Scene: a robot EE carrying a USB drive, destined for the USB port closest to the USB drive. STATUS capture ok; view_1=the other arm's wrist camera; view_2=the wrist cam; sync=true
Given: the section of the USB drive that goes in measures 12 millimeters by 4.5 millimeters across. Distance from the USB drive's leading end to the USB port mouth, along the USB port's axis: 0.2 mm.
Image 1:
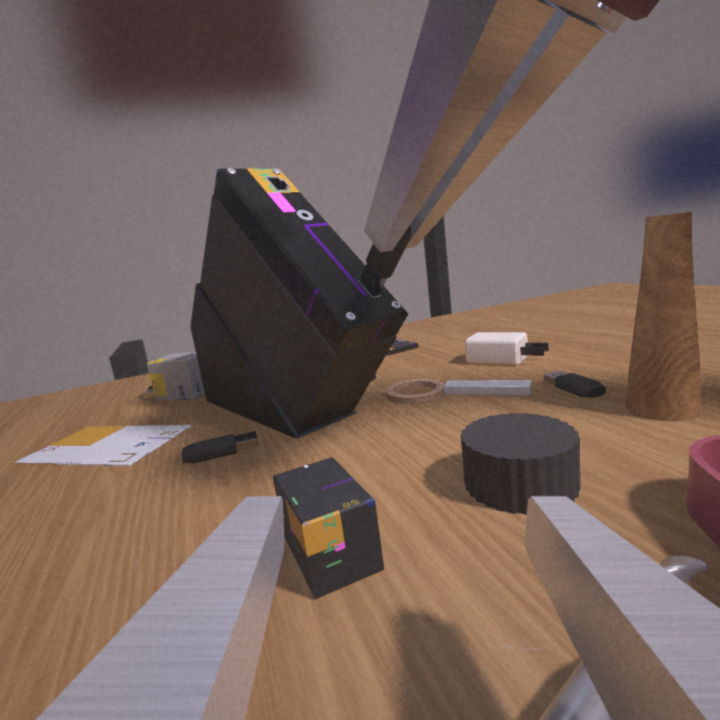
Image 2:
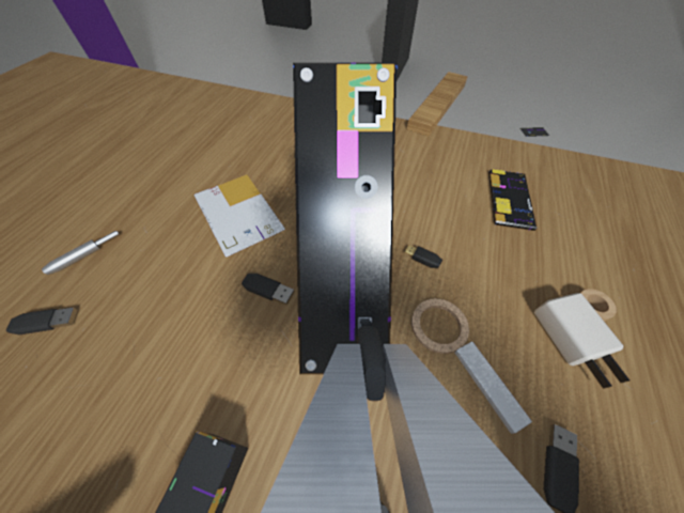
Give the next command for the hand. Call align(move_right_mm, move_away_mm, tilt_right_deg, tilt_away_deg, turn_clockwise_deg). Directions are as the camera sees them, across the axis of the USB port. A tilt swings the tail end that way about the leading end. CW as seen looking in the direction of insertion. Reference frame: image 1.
align(0.0, 0.0, 0, 0, 0)
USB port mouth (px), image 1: [368, 288]
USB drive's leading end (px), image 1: [369, 287]
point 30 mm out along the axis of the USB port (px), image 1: [393, 237]
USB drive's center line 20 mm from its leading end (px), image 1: [384, 255]
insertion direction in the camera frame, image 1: [-0.34, 0.65, 0.68]
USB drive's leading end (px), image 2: [364, 331]
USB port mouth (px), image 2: [364, 331]
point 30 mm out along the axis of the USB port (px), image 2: [371, 367]
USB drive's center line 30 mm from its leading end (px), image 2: [371, 367]
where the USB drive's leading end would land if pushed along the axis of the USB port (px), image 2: [364, 331]
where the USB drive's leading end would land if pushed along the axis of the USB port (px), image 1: [368, 288]
